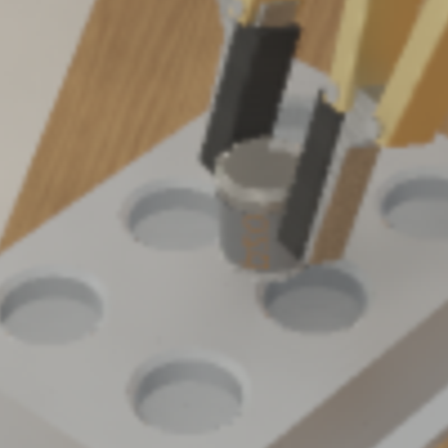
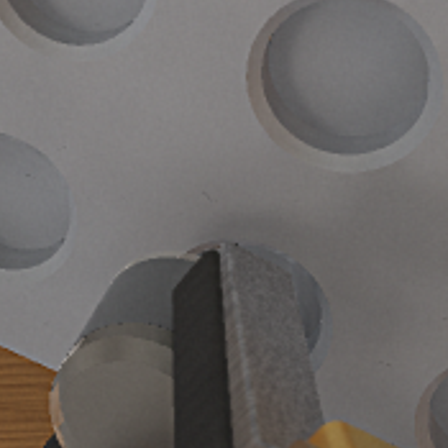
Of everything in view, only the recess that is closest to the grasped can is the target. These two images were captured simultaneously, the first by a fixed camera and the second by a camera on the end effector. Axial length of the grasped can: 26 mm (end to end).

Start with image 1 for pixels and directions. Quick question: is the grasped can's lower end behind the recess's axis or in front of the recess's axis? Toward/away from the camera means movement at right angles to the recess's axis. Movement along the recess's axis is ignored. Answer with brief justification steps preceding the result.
Image 1: leading end at (270, 253), recess at (315, 293)
Image 2: leading end at (183, 317), recess at (243, 318)
Let g be the gap along the axis, d the offset away from image 1's camera, and s the offset to the right in image 1
s ≈ -10.2 mm
In image 1 it looks 8.8 mm out along the axis: 0.75 g + 0.66 d + 0.01 s = 8.8
In image 2 it looks 2.7 mm out along the axis: 0.57 g - 0.48 d + 0.66 s = 2.7
Solving: g = 14.3 mm, d = -2.7 mm
So: in front
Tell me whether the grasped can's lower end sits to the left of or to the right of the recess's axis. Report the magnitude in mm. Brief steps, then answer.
Leading end at (270, 253), recess at (315, 293)
Gap along the axis ≈ 14.2 mm
Pushed straight in, it lands at (271, 300)
Its miss has a component of 43.8 px to the left
Scale that way ≈ 4.31 px/mm
Offset = 43.8 / 4.31 = 10.2 mm
So: 10.2 mm left
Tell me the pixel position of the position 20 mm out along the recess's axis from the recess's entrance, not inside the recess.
(315, 226)
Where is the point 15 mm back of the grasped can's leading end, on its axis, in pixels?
(267, 202)
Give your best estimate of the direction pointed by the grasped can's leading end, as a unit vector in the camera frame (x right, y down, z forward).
[0.07, 0.84, 0.53]
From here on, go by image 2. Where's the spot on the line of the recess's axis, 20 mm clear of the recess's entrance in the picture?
(218, 399)
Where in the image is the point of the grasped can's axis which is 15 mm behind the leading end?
(157, 377)
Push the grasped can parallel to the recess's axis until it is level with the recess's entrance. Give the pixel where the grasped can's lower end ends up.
(204, 266)
